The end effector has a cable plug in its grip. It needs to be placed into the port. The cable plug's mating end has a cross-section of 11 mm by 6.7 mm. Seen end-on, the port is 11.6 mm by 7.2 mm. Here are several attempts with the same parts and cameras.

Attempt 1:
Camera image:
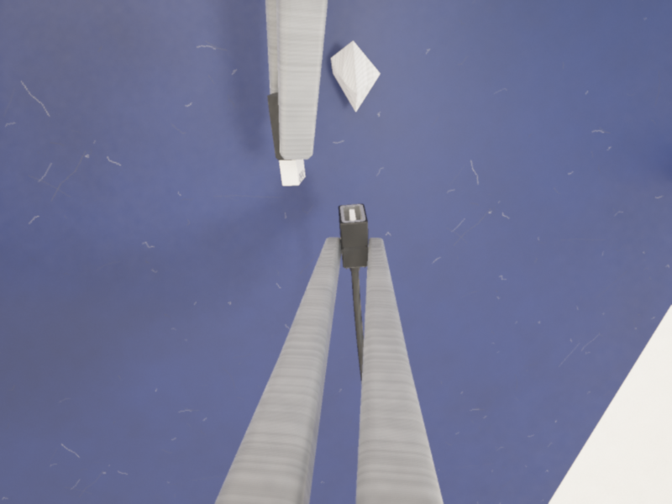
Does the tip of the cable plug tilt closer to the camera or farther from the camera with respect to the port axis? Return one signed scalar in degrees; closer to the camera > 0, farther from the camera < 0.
8
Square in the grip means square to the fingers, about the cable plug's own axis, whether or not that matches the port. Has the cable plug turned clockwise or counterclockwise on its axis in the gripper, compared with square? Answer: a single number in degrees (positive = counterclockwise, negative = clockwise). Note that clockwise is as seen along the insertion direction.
-24
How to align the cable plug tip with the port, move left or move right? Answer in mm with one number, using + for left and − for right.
-22.8
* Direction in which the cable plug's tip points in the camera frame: [0.07, 0.88, 0.46]

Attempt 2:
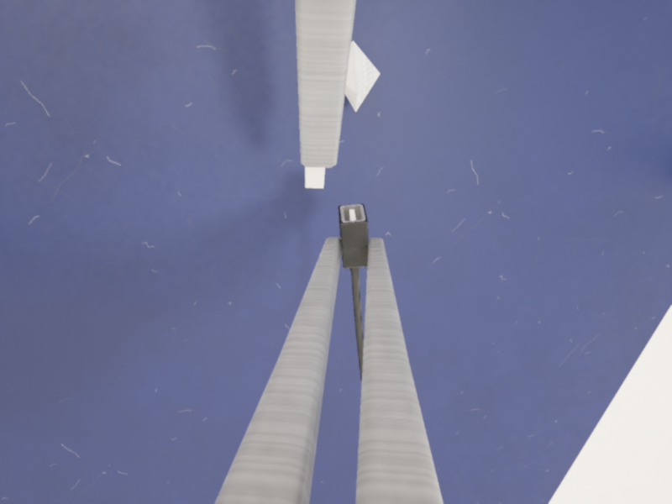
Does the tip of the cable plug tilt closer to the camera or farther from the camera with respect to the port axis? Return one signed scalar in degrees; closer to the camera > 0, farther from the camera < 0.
-8
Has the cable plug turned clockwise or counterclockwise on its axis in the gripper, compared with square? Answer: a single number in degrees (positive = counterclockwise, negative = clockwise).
0
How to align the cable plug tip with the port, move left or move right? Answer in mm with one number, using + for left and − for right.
-14.2
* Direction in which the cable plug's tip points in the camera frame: [-0.09, 0.72, 0.69]

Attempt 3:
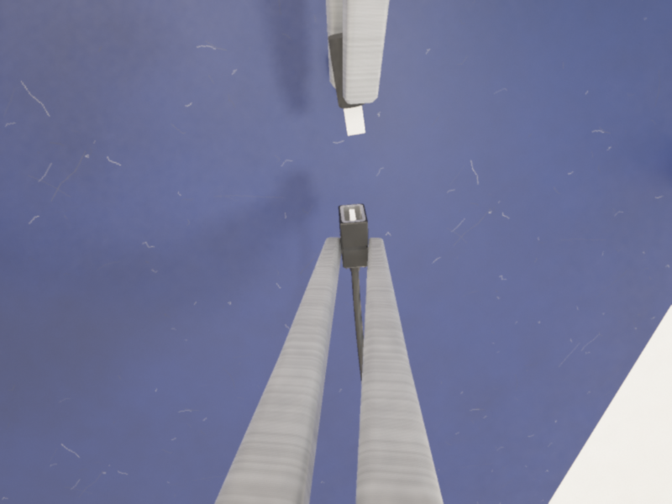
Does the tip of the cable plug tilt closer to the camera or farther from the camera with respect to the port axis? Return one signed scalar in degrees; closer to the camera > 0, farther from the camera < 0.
1
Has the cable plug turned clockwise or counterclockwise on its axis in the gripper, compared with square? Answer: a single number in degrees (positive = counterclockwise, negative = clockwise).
-13
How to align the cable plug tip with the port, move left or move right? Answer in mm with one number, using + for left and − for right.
2.6
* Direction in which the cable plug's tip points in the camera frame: [0.17, 0.81, 0.56]

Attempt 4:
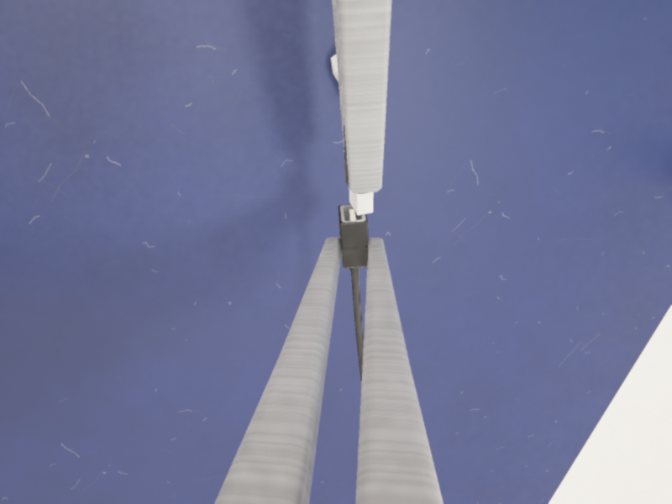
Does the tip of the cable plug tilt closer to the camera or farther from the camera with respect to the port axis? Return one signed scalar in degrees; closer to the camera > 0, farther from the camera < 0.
-3
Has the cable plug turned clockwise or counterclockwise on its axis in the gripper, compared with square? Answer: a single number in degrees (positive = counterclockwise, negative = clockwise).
12
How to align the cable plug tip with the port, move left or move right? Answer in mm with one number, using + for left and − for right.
3.7
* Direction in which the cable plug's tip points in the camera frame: [0.05, 0.78, 0.63]

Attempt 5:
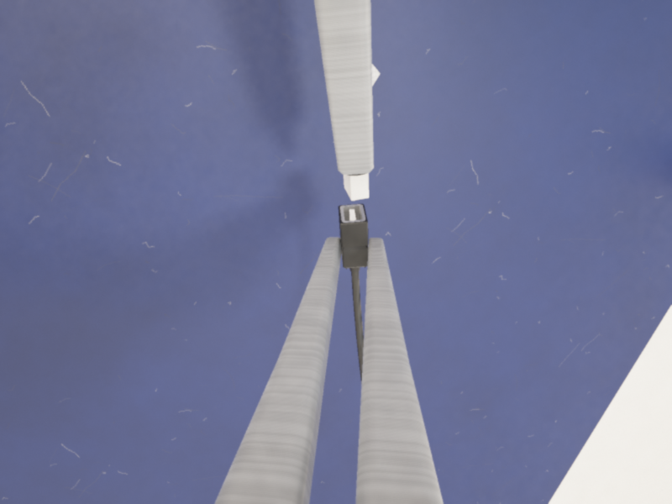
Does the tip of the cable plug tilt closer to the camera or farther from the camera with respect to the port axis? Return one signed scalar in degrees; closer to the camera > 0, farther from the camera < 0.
-2
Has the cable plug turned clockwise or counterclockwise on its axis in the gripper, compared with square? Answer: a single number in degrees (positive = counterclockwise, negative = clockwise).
16
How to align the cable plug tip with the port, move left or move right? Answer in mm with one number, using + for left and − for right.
1.8
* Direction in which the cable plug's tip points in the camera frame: [0.07, 0.79, 0.61]

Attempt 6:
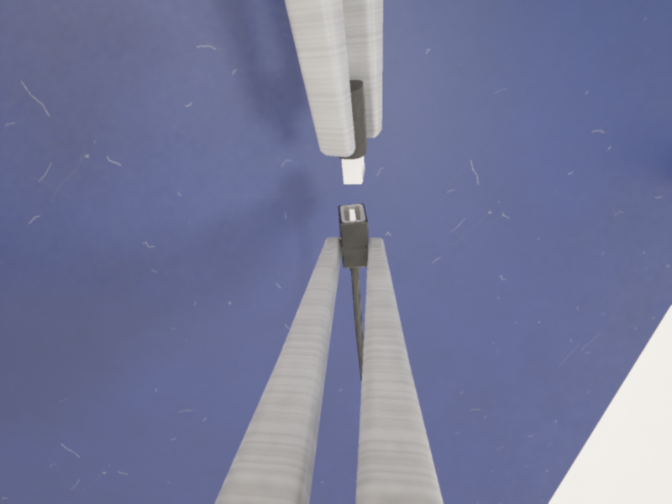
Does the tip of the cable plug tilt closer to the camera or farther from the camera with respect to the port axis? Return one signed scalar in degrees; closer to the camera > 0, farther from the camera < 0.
-1
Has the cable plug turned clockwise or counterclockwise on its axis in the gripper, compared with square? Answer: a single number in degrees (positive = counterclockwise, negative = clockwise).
22
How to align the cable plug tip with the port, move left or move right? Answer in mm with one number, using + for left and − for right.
1.3
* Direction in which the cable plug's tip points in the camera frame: [0.10, 0.80, 0.60]

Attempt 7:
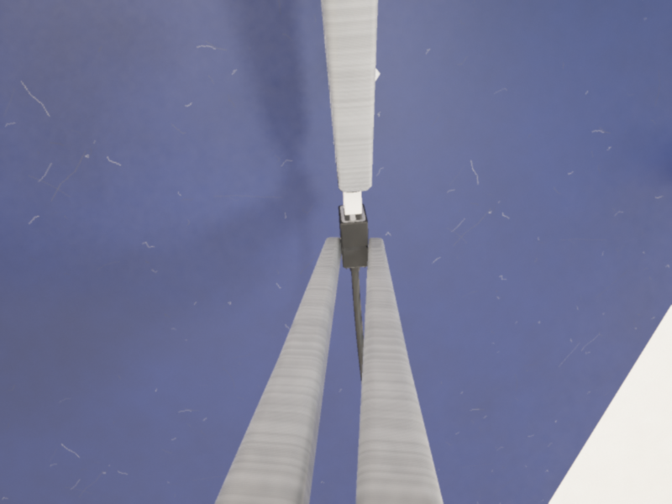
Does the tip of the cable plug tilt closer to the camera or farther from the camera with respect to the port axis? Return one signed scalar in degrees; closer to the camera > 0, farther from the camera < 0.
0
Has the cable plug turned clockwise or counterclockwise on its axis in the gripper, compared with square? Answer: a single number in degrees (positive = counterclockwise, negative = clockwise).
0
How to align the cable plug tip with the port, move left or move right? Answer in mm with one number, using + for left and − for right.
0.0
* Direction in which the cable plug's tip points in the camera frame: [0.06, 0.81, 0.59]
